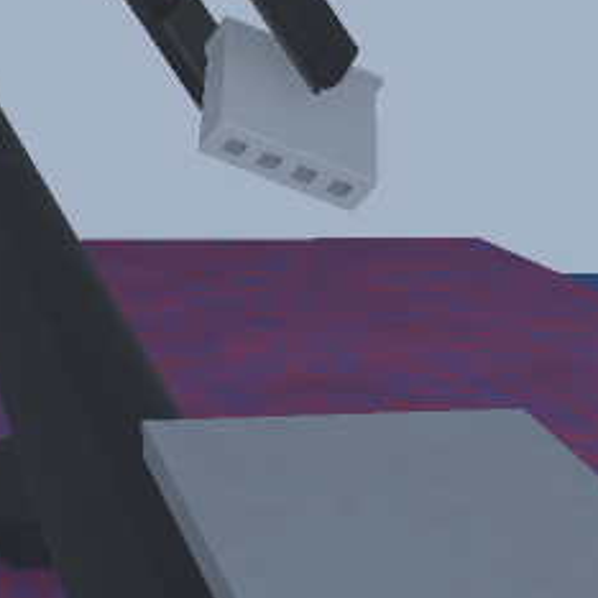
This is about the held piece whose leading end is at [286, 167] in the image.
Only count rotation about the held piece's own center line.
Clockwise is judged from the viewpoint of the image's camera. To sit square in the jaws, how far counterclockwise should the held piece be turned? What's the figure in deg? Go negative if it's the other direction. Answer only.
-26.3

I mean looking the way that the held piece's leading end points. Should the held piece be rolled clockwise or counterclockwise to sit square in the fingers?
counterclockwise

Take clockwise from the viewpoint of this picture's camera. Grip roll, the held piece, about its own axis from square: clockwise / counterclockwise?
counterclockwise
